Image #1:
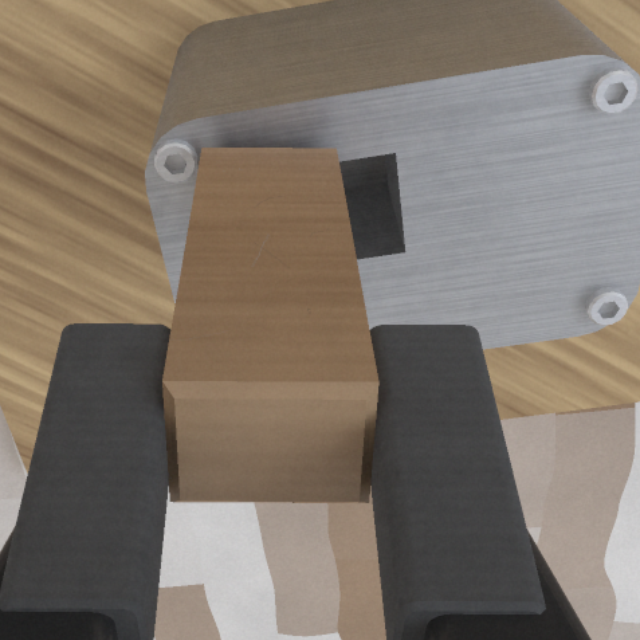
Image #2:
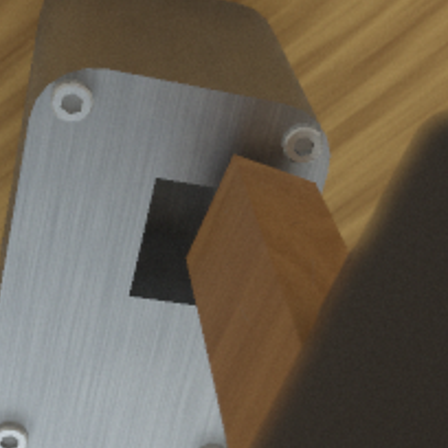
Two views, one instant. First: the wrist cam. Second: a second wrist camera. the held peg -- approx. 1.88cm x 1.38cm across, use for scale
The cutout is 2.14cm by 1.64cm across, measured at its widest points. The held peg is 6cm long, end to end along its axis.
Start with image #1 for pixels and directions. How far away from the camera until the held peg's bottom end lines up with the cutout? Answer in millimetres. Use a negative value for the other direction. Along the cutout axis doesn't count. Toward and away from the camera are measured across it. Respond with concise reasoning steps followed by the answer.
Image #1: tip at [268, 190], cutout at [329, 215]
Image #2: tip at [249, 217], cutout at [192, 246]
Let g be the gap along the axis, d the offset away from image #1's camera, and s the offset to the right in image #1
s ≈ -8.6 mm
In image #1 it looks -4.7 mm out along the axis: 0.43 g + 0.9 d + 0.06 s = -4.7
In image #2 it looks -2.8 mm out along the axis: 0.48 g - 0.39 d + 0.79 s = -2.8
Solving: g = 3.3 mm, d = -6.2 mm
Final answer: 6.2
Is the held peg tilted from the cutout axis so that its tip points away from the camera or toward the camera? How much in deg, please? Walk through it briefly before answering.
Tip at [268, 190]
50 mm back along its center line: [269, 389]
If it were straight, that would be at [271, 398]
The difference has a component of 9.3 px toward the camera
At about 8.2 px/mm, that's 9.3 / 8.2 = 1.1 mm
Its back end leans asin(1.1 / 50) = 1° that way, so its tip points away from the camera
Final answer: 1 degree away
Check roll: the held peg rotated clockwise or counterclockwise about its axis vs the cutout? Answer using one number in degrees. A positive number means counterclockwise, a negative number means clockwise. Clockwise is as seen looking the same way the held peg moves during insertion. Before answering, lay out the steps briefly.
Across its tip, its midline runs from [211, 190] to [326, 191]
Matched to the cutout, that would run from [212, 199] to [326, 182]
So it's rolled about 10° clockwise
Final answer: -10
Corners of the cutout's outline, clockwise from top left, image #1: [249, 175], [395, 152], [405, 252], [268, 272]
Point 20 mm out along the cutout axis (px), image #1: [338, 280]
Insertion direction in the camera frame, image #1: [0.01, -0.54, 0.84]
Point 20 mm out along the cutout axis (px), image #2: [205, 312]
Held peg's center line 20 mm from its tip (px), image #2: [271, 282]
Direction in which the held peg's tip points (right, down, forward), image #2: [-0.18, -0.49, 0.85]
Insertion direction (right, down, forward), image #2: [-0.16, -0.48, 0.86]
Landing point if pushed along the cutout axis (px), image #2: [246, 208]
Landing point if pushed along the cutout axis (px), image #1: [268, 181]
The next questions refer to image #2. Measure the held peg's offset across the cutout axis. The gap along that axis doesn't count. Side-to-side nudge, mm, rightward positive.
-9.6 mm
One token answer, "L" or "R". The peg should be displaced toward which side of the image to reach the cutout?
L
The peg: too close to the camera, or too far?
Too close
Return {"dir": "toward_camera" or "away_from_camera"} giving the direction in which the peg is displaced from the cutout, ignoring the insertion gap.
{"dir": "toward_camera"}
